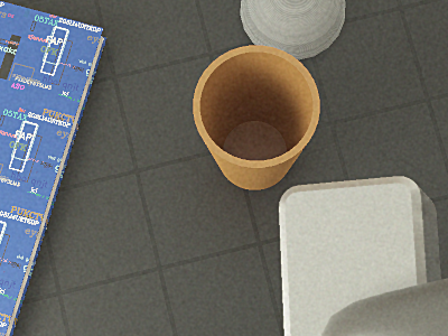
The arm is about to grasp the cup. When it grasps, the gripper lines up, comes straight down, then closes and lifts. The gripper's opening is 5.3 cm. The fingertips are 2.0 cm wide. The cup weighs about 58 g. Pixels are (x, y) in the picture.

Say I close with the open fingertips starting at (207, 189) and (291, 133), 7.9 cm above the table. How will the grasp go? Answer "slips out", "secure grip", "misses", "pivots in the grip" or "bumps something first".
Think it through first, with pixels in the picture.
Way in: a finger hits the cup at (303, 135).
Answer: bumps something first
